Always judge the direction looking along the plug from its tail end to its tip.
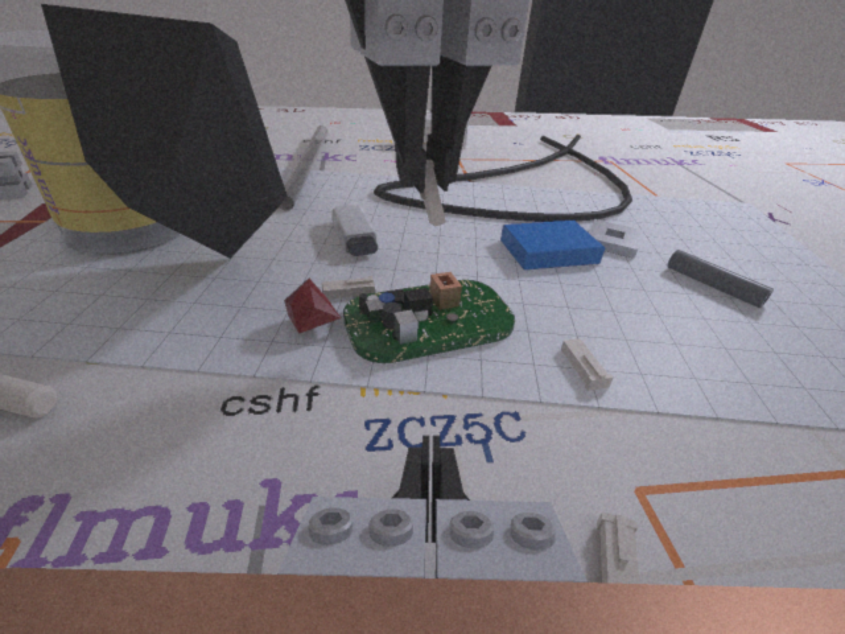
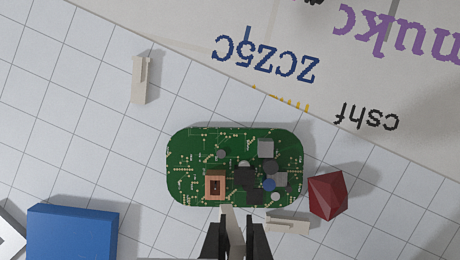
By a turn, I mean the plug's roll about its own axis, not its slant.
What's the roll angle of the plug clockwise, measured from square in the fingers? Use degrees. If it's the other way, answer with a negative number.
6
